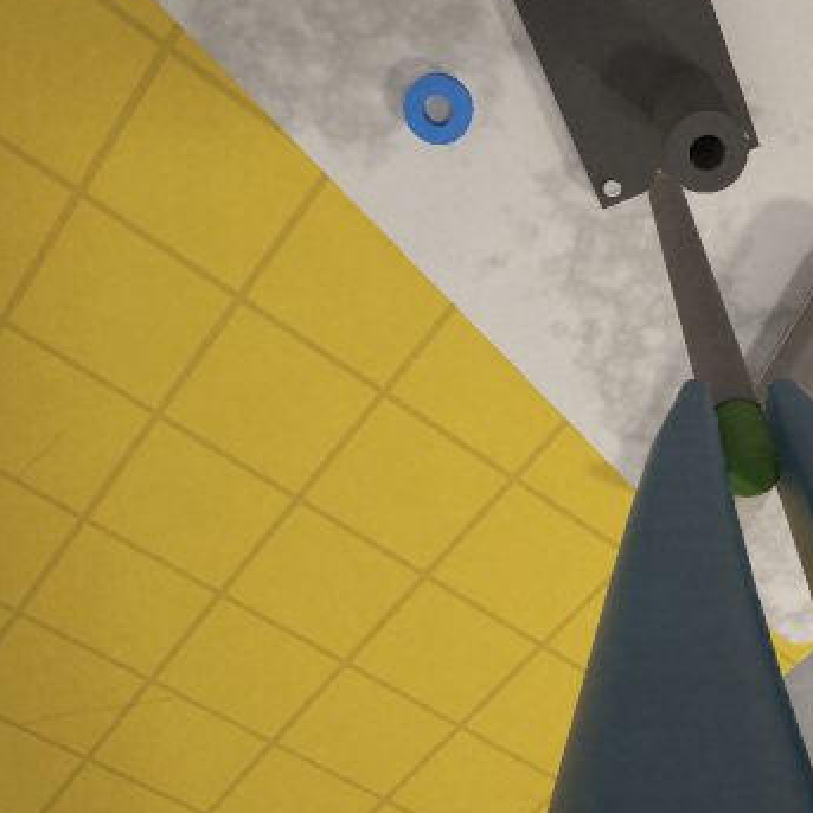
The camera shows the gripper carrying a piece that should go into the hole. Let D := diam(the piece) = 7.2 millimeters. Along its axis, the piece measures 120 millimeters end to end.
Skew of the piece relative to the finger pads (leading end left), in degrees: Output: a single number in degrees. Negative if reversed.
1

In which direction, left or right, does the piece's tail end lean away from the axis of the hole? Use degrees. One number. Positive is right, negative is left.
1

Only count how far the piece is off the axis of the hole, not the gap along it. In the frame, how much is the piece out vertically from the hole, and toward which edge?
2.2 mm, toward the top edge

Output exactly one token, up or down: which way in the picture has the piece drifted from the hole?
up

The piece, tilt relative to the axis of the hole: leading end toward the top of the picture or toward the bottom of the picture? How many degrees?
1° up

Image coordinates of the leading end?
(659, 171)

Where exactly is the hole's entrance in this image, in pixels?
(707, 153)

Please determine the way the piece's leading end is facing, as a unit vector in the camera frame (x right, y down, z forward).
[-0.05, -0.47, 0.88]

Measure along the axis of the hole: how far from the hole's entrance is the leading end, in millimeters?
24.3 mm

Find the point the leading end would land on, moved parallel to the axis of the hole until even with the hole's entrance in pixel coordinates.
(652, 144)
